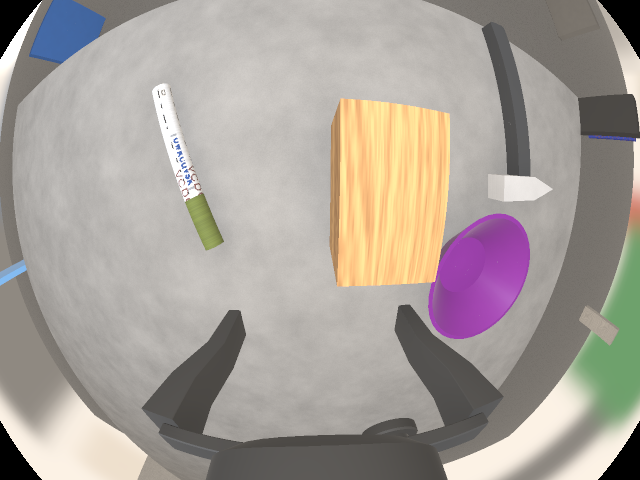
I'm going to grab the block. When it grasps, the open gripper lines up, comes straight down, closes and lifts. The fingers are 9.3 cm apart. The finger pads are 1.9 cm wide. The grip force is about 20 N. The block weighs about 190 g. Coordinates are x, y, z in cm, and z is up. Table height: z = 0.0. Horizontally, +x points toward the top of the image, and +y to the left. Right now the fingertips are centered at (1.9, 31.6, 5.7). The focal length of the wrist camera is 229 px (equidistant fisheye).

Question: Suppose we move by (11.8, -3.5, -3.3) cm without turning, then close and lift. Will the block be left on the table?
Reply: No

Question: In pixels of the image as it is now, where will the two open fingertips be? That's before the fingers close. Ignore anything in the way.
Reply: (299, 120) and (439, 128)

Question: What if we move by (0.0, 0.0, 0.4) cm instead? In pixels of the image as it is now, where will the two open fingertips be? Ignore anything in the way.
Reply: (241, 327) and (398, 322)

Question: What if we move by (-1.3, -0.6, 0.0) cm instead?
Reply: (255, 339) and (401, 333)
